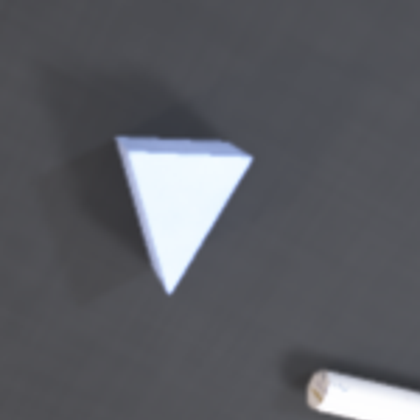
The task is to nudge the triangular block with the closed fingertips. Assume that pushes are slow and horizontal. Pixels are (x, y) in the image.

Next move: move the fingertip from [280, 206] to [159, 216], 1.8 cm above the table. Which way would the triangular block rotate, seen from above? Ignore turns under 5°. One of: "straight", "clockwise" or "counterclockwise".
clockwise
